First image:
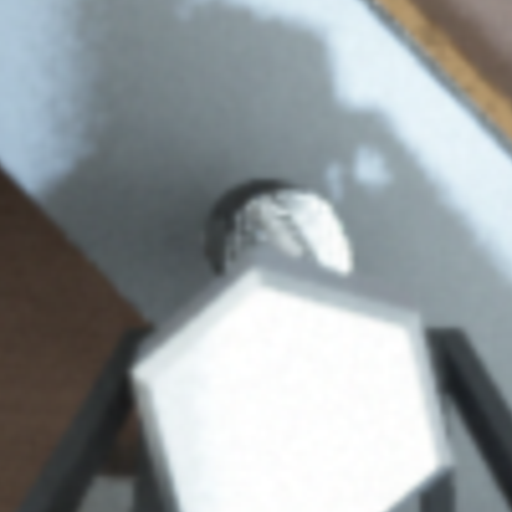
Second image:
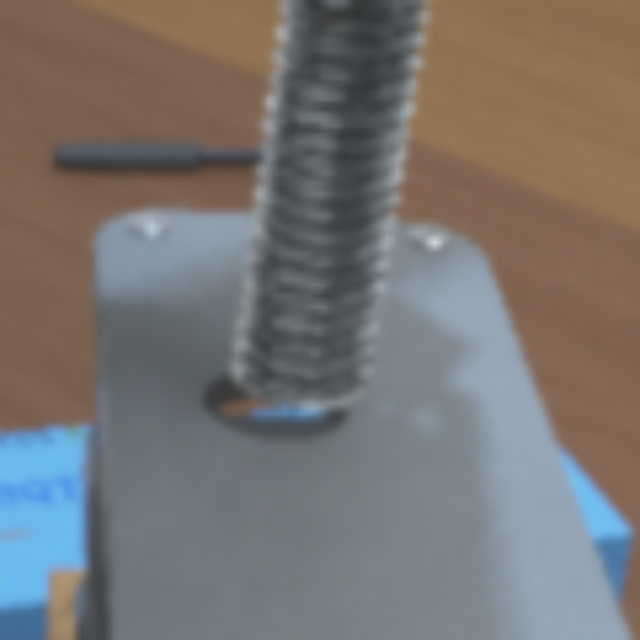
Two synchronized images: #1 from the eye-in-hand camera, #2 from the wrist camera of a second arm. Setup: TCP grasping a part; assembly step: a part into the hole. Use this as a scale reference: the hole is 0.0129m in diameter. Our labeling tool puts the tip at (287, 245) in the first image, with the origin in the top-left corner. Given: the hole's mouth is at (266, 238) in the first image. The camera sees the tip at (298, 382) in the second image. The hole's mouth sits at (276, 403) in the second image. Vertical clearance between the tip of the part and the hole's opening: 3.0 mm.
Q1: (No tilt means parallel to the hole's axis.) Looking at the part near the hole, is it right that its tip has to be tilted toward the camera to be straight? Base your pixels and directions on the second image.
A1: No
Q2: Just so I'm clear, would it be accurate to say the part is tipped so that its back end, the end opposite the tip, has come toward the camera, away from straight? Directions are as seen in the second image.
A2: No
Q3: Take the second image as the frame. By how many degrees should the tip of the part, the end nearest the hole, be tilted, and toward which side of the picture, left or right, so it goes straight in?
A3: 2° to the right
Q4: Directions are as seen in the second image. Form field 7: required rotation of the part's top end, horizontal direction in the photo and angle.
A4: Left, 2°
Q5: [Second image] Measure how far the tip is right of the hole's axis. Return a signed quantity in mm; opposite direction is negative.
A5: 1.7
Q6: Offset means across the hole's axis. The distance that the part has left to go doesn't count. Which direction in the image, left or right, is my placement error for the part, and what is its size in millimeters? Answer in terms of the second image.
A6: Right, 1.7 mm
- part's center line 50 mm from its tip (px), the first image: (290, 357)
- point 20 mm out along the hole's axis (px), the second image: (298, 192)
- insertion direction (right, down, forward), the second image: [-0.13, 0.88, 0.46]
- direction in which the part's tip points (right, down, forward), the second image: [-0.16, 0.89, 0.42]
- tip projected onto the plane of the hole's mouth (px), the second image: (295, 412)
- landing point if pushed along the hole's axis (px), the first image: (287, 239)
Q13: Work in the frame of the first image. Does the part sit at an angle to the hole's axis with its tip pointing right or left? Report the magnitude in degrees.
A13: 0 deg
